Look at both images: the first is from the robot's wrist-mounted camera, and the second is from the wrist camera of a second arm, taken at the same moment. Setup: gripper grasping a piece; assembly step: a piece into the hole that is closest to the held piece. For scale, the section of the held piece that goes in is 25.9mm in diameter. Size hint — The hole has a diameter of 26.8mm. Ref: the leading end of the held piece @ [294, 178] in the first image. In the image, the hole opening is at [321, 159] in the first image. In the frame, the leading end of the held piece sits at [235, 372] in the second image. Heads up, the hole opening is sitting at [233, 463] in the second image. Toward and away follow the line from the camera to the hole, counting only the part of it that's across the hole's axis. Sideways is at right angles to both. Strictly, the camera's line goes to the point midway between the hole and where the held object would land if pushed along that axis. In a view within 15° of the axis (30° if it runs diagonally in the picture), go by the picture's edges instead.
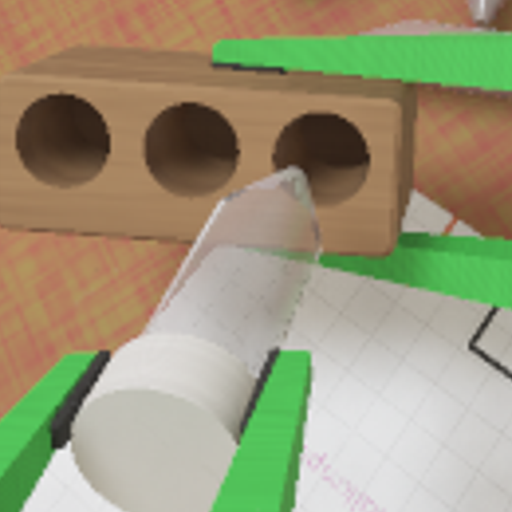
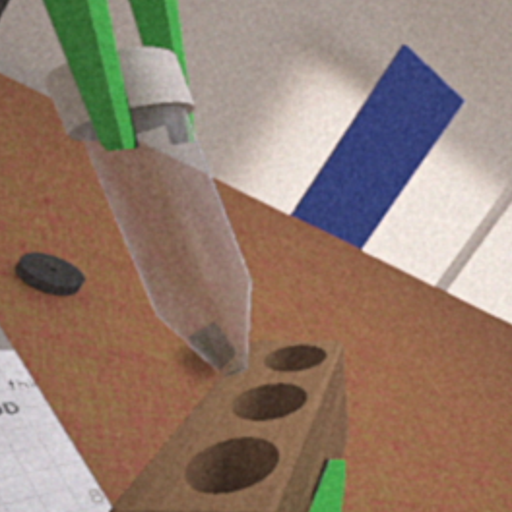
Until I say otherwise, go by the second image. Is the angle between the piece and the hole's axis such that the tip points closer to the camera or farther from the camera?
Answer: Closer
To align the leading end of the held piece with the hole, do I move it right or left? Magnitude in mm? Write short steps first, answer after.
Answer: Tip at [235, 372], hole at [233, 463]
Gap along the axis ≈ 28.6 mm
Pushed straight in, it lands at [245, 460]
Its miss has a component of 13.0 px right
Scale that way ≈ 3.61 px/mm
Offset = 13.0 / 3.61 = 3.6 mm
Final answer: Left, 3.6 mm
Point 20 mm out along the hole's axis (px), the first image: [306, 181]
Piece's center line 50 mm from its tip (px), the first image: [226, 317]
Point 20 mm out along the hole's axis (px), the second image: [225, 402]
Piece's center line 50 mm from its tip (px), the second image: [167, 204]
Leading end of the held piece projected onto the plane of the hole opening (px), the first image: [316, 147]
